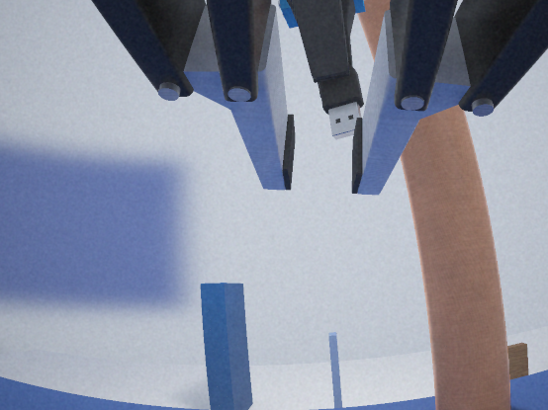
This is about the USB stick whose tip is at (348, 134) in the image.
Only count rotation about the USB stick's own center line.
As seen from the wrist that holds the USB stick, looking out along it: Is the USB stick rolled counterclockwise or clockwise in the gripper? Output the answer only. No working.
Clockwise

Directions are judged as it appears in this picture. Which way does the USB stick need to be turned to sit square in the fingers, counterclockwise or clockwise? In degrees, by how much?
Clockwise, 9°
